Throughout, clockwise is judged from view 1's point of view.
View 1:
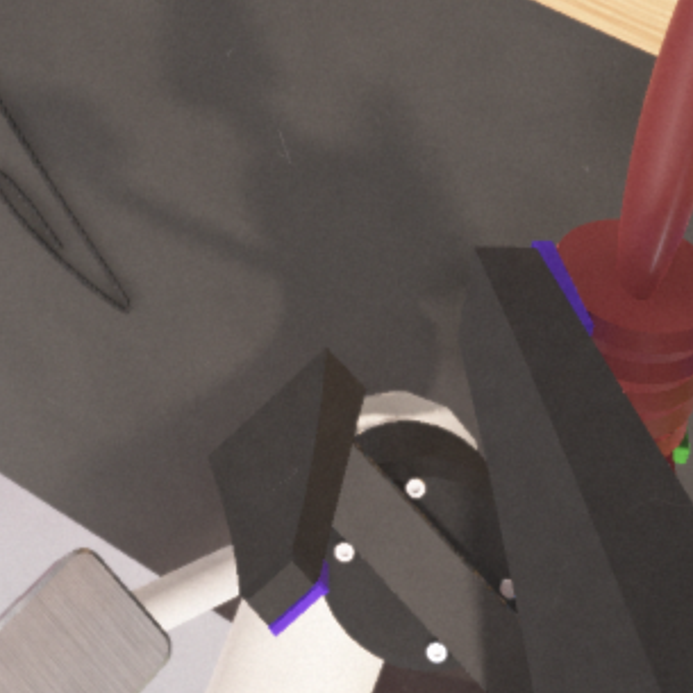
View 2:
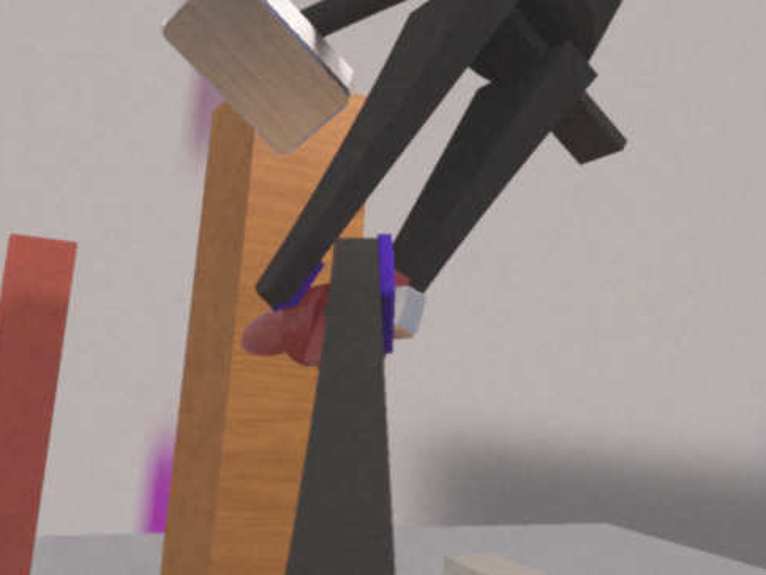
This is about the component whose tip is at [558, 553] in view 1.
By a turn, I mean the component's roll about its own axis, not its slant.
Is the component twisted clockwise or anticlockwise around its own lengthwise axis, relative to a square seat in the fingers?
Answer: clockwise
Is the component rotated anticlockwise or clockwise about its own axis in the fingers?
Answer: clockwise
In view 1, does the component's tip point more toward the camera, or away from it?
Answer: away
